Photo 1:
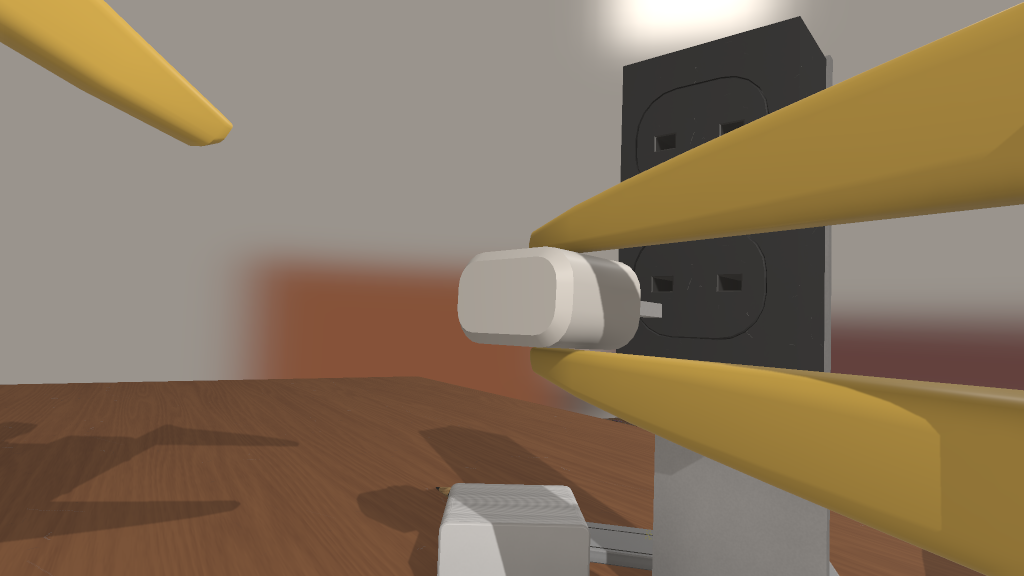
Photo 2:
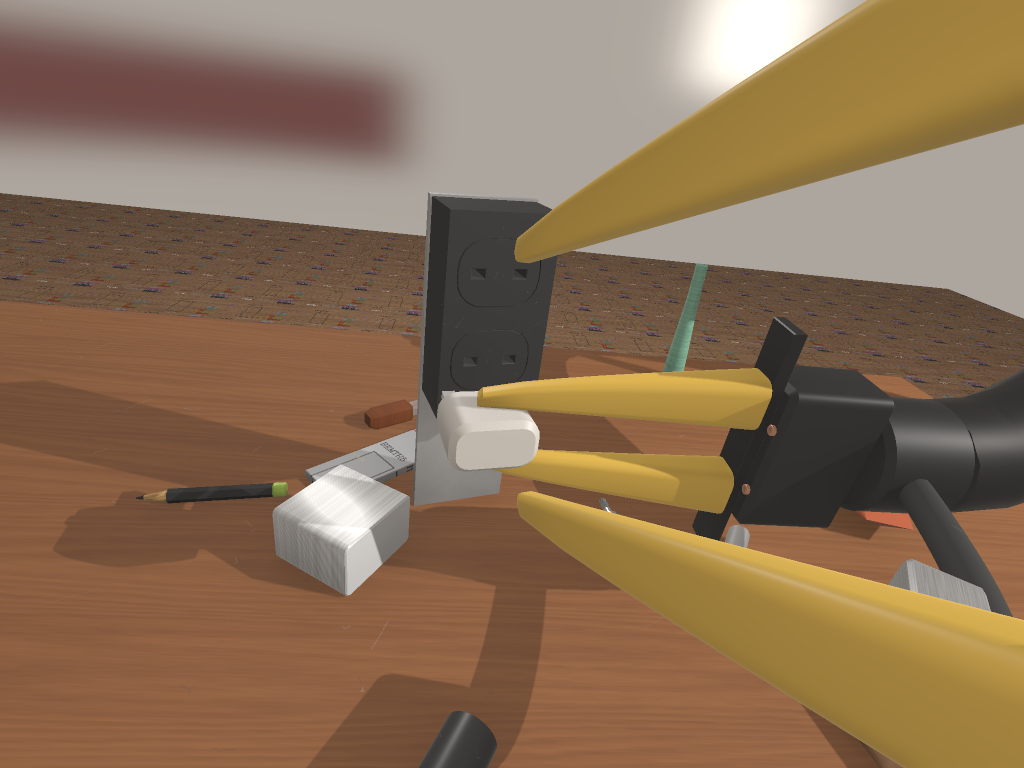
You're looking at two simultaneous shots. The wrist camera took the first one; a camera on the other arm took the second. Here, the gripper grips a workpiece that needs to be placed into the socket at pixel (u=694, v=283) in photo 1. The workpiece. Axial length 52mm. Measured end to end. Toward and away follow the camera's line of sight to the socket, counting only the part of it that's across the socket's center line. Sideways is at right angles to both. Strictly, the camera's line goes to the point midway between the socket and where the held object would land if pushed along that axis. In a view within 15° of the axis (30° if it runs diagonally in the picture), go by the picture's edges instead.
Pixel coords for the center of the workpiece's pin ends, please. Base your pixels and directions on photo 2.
(469, 393)

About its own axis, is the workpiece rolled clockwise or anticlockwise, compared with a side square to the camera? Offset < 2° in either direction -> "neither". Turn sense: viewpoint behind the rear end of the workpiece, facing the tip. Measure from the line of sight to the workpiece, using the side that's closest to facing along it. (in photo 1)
Anticlockwise

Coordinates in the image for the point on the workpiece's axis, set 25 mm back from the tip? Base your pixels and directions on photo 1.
(572, 304)

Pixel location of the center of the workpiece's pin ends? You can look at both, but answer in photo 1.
(622, 310)

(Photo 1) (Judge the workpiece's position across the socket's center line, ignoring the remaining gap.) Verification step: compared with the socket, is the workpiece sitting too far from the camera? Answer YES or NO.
YES

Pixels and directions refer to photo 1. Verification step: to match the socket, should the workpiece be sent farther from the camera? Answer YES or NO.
NO

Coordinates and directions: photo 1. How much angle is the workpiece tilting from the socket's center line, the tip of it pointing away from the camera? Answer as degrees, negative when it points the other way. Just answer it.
-5

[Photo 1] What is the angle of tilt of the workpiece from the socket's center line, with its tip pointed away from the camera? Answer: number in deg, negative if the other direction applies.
-5

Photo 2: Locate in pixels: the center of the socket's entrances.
(490, 360)

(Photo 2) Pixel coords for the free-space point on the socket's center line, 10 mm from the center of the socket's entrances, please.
(496, 368)

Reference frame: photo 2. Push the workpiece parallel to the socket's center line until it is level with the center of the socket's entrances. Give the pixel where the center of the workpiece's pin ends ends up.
(459, 378)

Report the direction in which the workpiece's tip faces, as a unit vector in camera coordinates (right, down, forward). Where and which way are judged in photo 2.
[-0.27, -0.42, 0.87]

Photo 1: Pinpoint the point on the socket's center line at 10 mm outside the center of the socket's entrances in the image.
(681, 281)

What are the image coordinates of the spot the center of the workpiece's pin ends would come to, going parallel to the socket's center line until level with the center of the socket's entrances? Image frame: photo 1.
(647, 312)

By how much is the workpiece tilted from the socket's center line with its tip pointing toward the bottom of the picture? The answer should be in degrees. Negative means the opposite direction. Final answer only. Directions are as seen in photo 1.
1

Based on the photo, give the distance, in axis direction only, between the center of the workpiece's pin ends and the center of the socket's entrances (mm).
17
